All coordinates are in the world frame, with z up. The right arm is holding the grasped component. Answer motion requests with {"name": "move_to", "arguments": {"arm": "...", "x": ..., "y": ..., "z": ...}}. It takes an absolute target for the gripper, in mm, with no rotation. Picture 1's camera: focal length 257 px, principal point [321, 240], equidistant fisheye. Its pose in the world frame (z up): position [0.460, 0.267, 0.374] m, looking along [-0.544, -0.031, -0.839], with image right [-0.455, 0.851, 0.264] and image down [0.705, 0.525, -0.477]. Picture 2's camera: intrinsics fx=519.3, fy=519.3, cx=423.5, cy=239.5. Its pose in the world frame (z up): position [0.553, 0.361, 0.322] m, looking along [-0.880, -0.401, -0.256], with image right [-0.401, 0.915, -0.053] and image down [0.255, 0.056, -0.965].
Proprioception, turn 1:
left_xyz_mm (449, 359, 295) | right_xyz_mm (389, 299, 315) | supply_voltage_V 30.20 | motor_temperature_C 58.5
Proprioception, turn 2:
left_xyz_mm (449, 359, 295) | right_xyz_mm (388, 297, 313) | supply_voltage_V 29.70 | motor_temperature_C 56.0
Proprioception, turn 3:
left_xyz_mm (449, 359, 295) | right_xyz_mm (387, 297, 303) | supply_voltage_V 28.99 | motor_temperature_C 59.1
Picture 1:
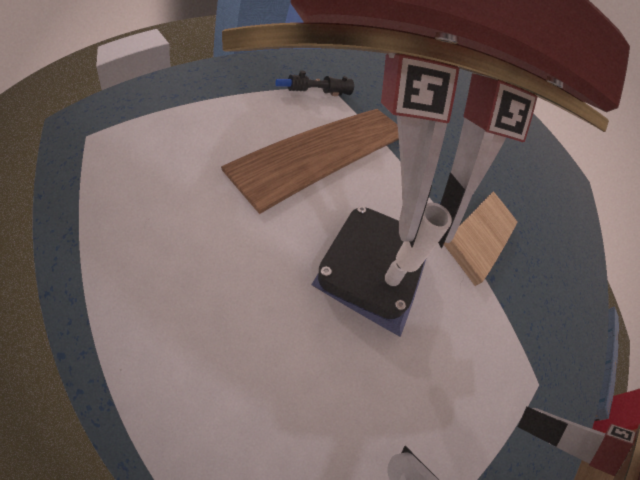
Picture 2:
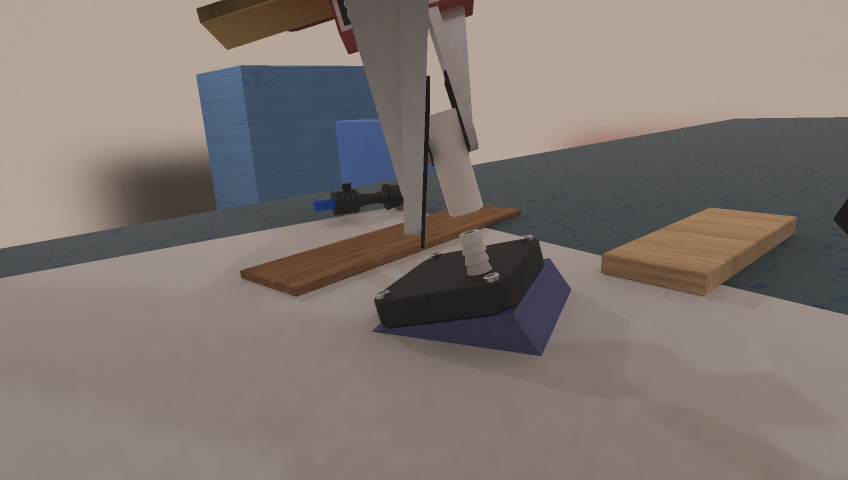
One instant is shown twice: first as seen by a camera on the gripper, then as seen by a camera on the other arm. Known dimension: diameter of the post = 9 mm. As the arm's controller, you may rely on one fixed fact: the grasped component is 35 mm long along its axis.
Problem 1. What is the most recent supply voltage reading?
28.99 V
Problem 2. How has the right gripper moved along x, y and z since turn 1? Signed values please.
(-2, -2, -12)
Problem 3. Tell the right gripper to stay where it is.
{"name": "move_to", "arguments": {"arm": "right", "x": 387, "y": 297, "z": 303}}
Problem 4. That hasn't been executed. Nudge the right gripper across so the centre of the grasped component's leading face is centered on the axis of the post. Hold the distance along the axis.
{"name": "move_to", "arguments": {"arm": "right", "x": 385, "y": 295, "z": 303}}
